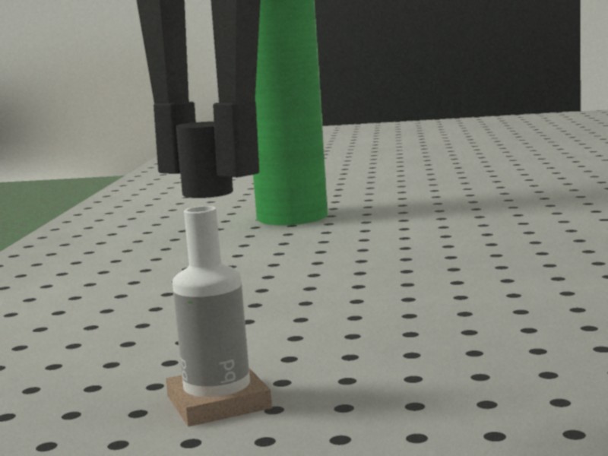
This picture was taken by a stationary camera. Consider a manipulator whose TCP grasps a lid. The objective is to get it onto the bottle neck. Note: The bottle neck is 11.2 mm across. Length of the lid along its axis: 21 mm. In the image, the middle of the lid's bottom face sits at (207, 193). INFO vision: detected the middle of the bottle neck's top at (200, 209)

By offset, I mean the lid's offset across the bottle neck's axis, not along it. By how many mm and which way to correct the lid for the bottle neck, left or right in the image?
2.9 mm left
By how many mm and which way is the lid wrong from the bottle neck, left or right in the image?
2.9 mm right
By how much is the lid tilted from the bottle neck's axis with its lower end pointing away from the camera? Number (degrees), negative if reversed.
0
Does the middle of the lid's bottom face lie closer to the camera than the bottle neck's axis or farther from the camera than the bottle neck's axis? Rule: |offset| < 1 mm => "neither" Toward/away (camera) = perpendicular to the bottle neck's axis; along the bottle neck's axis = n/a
Closer
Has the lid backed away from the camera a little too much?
No
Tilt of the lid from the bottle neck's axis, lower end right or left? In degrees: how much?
Left, 1 degree
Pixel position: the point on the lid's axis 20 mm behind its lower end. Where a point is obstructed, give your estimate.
(202, 127)
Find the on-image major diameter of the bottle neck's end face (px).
32 px
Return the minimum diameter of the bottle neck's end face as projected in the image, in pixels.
6 px
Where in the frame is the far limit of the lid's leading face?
(207, 189)
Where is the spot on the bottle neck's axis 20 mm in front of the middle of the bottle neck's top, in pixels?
(194, 151)
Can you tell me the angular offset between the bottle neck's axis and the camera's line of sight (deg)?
79 degrees
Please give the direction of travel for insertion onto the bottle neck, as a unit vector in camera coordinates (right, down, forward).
[0.07, 0.97, 0.22]
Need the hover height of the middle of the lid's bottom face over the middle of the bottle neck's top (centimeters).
1.23 cm
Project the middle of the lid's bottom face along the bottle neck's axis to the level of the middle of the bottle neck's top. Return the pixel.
(211, 233)
